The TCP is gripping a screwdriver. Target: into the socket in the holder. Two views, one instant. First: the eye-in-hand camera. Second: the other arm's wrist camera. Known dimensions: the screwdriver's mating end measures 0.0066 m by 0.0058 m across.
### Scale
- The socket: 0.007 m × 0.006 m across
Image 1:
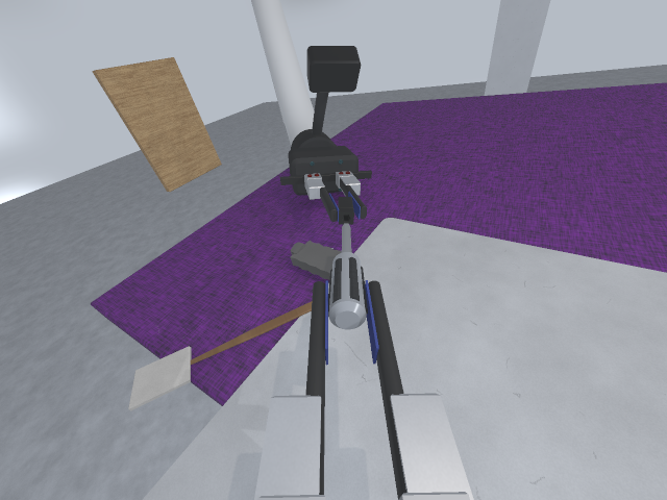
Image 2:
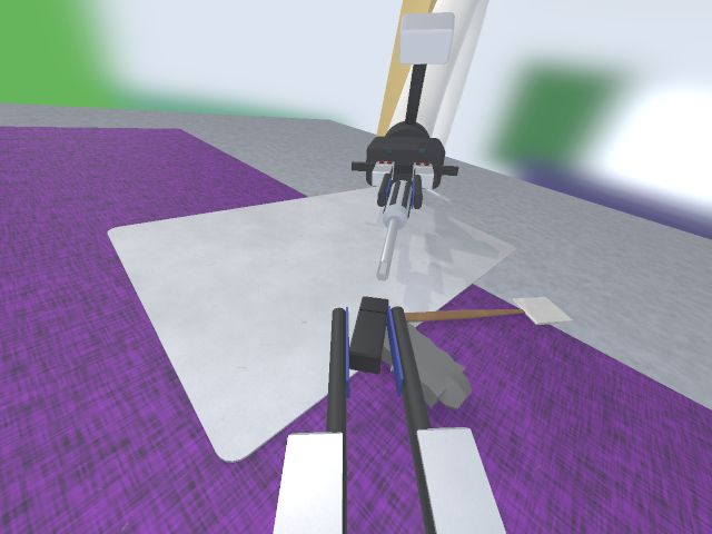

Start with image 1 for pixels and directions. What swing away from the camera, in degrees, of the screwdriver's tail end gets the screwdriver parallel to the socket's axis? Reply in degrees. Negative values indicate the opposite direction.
7
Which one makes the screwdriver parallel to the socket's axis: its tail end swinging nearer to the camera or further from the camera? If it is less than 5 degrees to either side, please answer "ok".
further
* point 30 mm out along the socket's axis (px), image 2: (381, 270)
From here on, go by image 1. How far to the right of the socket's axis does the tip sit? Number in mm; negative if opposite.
-0.7
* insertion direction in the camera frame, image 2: [-0.19, 0.58, -0.79]
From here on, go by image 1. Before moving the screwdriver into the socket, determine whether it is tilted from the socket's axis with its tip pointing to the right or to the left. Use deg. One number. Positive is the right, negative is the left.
1
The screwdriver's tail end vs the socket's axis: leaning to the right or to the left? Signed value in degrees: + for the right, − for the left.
-1
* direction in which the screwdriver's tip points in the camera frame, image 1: [0.04, -0.47, 0.88]
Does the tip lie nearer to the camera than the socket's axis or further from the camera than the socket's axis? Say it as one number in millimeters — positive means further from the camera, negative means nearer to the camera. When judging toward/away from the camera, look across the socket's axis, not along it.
-3.3
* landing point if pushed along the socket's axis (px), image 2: (377, 302)
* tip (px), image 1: (346, 226)
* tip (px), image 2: (382, 277)
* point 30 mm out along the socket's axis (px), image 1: (347, 236)
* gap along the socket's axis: 19.8 mm
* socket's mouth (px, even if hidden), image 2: (375, 306)
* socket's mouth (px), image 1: (346, 218)
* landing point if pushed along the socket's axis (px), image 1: (345, 215)
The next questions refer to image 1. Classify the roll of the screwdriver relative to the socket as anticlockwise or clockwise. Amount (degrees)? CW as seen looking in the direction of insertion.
Unclear from this view: somewhere between 10 degrees clockwise and 18 degrees anticlockwise. I'd look again from closer, or from another side.
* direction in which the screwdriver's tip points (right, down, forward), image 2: [-0.22, 0.67, -0.71]
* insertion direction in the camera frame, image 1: [0.00, -0.57, 0.82]
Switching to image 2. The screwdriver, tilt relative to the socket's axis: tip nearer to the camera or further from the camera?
further
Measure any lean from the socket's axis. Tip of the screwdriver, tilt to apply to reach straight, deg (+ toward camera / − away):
7°
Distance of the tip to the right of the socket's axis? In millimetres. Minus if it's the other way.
0.7
